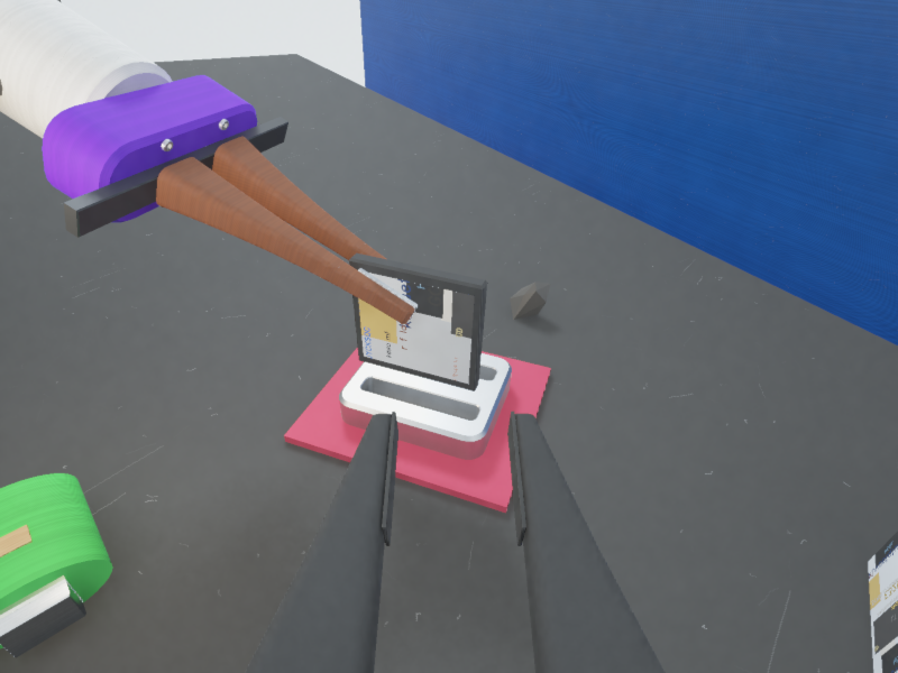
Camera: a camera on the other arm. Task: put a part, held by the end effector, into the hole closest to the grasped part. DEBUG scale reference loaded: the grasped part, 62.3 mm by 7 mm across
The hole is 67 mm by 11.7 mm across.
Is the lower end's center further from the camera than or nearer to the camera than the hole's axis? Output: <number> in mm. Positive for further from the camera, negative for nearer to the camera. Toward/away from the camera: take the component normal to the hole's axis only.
-9
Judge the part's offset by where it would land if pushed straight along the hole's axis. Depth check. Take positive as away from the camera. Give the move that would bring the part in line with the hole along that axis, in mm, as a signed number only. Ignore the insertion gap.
+9
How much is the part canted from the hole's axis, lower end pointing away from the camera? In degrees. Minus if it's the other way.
0
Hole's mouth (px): (419, 397)
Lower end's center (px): (417, 372)
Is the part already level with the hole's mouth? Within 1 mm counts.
No
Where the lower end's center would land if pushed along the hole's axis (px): (417, 409)
